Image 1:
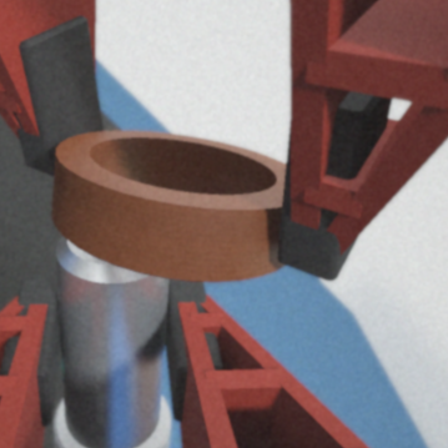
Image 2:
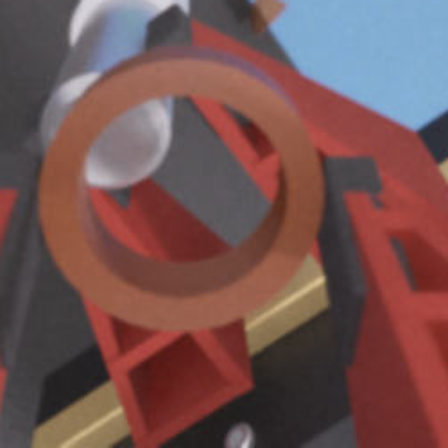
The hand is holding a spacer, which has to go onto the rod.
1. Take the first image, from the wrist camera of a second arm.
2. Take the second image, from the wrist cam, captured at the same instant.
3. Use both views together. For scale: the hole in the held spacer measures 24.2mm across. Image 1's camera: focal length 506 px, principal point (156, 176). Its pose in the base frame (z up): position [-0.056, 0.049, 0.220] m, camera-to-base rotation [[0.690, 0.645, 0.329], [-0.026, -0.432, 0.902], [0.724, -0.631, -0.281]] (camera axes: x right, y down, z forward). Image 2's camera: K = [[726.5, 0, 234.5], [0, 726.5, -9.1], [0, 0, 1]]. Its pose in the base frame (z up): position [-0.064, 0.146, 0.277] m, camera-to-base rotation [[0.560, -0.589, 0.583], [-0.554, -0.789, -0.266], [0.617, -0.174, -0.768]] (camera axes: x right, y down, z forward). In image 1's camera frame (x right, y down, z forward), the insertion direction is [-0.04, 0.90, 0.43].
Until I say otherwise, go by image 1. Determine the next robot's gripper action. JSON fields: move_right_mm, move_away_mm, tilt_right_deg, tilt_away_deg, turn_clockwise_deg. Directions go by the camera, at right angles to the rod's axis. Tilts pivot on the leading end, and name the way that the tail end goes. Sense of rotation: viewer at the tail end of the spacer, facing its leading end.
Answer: {"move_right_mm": -8.5, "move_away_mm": 6.7, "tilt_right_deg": -5, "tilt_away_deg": -8, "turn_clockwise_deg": 0}
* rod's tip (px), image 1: (113, 238)
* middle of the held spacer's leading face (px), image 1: (173, 221)
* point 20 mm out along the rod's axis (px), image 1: (114, 112)
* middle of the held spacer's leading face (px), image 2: (183, 171)
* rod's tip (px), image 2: (103, 138)
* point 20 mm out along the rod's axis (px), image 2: (82, 227)
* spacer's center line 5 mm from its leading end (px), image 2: (183, 186)
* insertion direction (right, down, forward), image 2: [-0.05, -0.28, 0.96]
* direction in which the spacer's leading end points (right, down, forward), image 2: [-0.06, -0.12, 0.99]
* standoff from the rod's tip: 7.2 mm
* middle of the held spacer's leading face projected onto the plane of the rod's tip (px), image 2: (184, 143)
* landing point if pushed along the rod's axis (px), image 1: (171, 265)
